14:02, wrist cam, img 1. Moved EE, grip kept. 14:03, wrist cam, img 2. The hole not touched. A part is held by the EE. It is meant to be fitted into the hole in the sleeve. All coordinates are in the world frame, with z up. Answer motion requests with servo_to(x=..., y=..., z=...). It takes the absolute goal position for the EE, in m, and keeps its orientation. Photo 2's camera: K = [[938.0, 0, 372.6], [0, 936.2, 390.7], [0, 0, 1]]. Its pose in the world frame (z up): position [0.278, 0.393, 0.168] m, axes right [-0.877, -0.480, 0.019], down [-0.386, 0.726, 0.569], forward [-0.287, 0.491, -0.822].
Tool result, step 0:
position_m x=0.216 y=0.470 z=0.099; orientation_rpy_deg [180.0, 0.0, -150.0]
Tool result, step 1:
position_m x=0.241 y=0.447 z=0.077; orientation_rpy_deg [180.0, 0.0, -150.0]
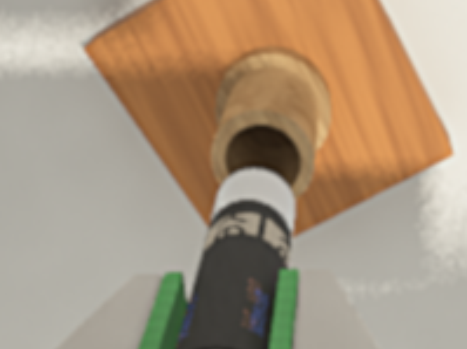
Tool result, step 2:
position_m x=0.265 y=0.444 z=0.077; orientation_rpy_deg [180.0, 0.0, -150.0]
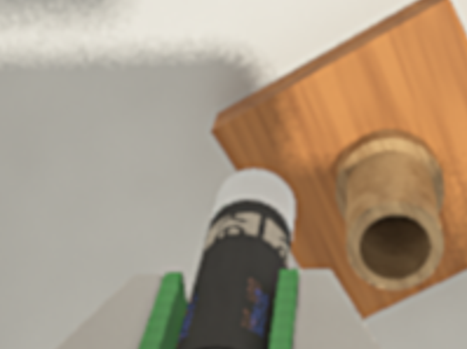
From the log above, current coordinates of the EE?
x=0.265 y=0.444 z=0.077
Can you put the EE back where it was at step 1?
servo_to(x=0.241, y=0.447, z=0.077)
